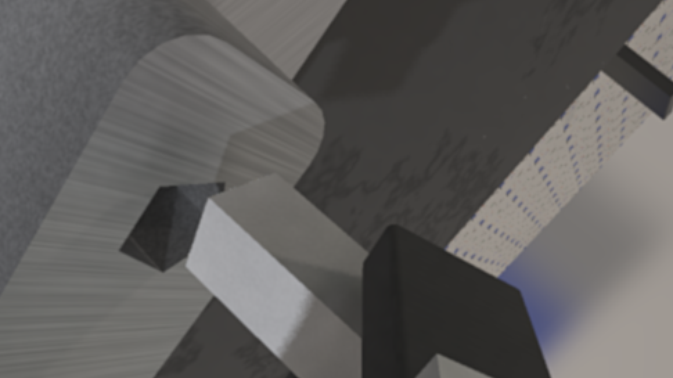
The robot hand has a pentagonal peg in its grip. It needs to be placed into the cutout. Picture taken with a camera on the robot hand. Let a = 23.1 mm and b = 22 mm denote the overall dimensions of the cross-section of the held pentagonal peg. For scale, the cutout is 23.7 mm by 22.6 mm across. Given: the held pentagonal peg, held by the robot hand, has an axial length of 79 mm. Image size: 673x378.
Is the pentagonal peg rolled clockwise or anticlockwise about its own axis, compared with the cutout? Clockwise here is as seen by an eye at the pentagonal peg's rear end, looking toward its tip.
anticlockwise
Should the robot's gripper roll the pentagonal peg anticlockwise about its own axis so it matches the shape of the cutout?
no
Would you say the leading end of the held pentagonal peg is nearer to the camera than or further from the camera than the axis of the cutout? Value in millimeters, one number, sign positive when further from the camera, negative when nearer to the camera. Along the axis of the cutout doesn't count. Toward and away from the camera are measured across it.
-4
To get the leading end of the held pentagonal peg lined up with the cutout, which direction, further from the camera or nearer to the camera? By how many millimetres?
further, 4 mm
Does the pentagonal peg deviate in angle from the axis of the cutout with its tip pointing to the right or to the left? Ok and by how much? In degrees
left, 3°
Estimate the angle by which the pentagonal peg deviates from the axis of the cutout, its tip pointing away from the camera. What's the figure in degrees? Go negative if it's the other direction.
2
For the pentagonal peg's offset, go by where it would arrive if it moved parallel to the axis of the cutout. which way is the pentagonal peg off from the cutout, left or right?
right
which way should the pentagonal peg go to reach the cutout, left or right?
left
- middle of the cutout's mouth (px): (179, 226)
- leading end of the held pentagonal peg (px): (235, 223)
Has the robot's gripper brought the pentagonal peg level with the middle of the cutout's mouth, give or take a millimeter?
no
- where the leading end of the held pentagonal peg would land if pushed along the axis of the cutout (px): (202, 189)
